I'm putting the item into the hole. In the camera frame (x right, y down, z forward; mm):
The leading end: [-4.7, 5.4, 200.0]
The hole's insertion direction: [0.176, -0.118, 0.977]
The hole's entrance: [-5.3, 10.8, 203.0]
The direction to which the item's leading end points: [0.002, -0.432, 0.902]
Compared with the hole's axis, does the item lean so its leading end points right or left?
Left
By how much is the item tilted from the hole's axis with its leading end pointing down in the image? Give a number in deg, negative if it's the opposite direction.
-19
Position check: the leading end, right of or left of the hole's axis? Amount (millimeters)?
1.1 mm right
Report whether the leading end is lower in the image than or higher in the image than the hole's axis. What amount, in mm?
5.7 mm higher
